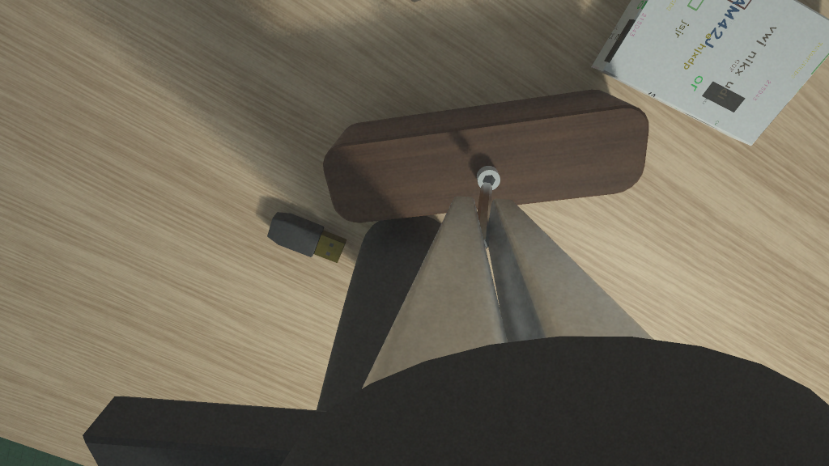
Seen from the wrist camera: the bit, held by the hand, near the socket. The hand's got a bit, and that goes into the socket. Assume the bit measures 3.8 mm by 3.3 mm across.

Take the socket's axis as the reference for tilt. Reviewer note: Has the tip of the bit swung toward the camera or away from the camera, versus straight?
The tip has swung 6° away from the camera.

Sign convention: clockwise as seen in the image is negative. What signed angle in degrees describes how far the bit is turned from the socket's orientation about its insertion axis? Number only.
-12

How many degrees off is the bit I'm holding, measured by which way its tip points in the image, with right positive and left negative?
7°

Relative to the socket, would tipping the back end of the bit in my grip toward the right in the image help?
Yes

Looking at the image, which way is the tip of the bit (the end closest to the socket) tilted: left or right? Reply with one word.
right

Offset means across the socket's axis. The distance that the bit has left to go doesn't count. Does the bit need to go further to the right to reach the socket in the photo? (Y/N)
Y

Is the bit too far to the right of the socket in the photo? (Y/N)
N
